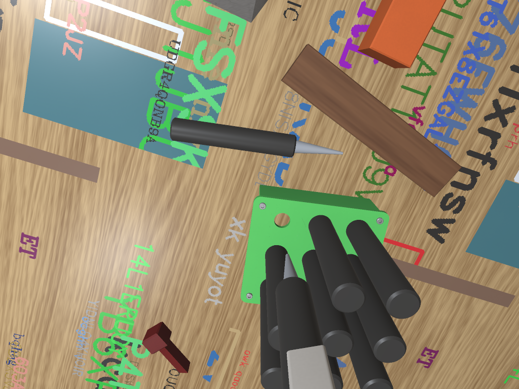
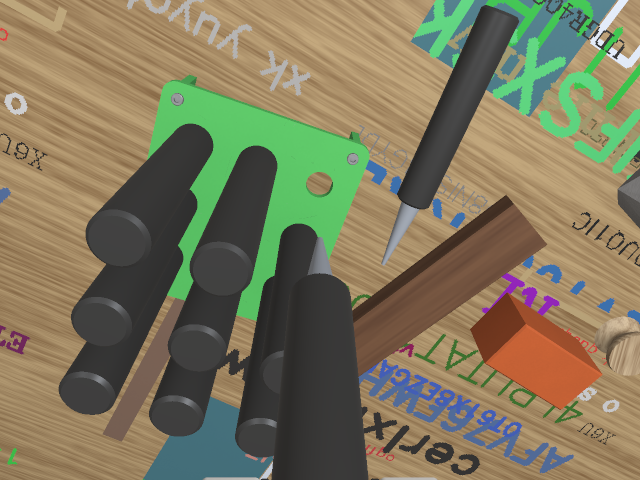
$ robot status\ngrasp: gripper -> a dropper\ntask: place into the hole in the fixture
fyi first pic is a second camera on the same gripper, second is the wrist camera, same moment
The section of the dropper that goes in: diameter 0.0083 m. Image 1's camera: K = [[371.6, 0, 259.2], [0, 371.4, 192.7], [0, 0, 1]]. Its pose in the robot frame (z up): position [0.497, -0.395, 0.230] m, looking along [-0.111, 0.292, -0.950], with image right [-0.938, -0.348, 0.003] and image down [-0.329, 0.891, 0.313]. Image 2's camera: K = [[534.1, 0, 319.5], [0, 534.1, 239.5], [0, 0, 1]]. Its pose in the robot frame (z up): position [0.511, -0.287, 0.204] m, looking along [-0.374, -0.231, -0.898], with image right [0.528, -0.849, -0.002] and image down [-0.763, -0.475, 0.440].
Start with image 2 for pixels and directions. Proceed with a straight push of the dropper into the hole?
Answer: Yes. It's lined up and straight, so guide it straight in.
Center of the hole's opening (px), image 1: (282, 220)
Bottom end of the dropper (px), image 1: (287, 255)
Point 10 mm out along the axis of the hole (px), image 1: (283, 227)
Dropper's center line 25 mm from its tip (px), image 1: (291, 283)
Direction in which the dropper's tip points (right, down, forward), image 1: [0.00, -0.31, 0.95]
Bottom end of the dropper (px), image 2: (319, 239)
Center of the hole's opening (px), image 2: (319, 184)
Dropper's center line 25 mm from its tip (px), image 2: (319, 285)
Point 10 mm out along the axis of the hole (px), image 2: (319, 195)
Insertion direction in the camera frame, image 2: [0.00, -0.44, 0.90]
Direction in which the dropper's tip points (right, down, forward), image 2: [0.00, -0.44, 0.90]
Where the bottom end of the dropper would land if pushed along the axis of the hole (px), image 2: (320, 184)
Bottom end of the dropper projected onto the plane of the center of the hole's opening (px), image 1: (281, 220)
